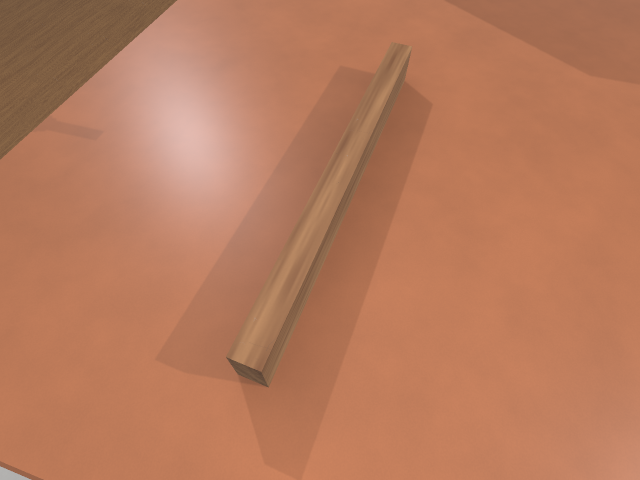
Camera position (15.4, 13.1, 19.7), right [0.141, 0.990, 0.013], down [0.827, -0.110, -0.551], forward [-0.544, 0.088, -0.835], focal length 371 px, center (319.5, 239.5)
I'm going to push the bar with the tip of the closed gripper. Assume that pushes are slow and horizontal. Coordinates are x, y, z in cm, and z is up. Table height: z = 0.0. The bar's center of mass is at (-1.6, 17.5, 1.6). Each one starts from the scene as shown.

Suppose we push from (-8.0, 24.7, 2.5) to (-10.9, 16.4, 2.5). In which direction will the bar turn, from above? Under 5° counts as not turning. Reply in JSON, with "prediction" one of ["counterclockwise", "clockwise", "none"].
{"prediction": "counterclockwise"}

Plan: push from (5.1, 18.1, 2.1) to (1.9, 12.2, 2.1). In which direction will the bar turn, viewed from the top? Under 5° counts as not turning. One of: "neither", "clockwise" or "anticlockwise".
clockwise

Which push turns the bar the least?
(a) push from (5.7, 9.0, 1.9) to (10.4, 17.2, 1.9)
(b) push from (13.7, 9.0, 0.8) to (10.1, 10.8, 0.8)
(b)
